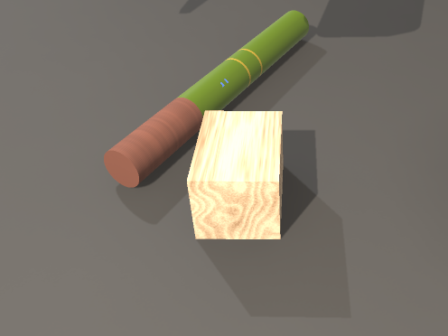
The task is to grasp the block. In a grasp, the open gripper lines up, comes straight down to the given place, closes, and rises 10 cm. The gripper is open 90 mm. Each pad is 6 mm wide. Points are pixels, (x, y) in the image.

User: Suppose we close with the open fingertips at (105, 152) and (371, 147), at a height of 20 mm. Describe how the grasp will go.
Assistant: It's held firmly, and lifts cleanly.
